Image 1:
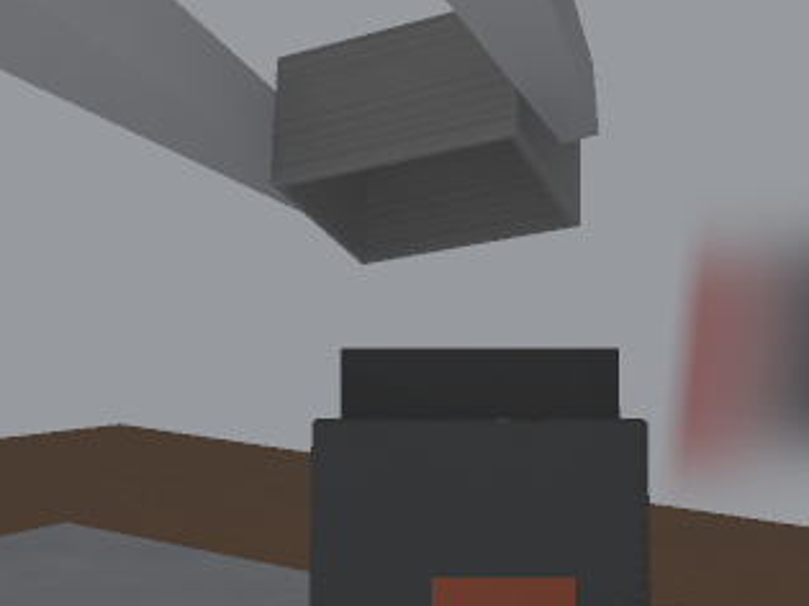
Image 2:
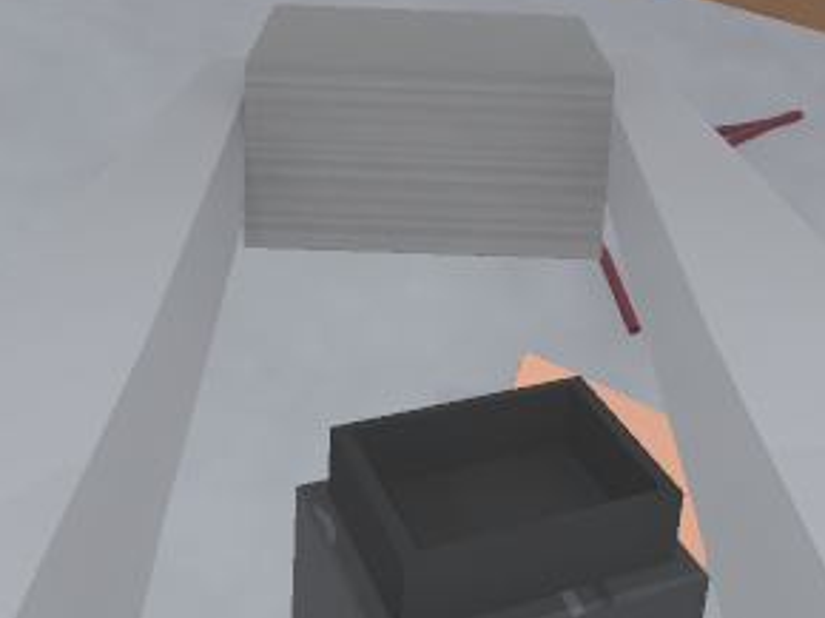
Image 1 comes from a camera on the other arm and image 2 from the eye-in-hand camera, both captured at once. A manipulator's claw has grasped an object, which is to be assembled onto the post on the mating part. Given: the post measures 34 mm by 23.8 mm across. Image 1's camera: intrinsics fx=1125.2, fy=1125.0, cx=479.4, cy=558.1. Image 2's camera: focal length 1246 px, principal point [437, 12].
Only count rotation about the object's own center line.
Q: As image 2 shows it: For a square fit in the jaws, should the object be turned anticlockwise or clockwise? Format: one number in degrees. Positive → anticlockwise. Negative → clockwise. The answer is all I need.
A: -0.3
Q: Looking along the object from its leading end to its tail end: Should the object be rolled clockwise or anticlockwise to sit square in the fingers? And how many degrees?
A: anticlockwise, 0.3°
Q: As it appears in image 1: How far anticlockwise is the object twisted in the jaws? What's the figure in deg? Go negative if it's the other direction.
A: -0.3
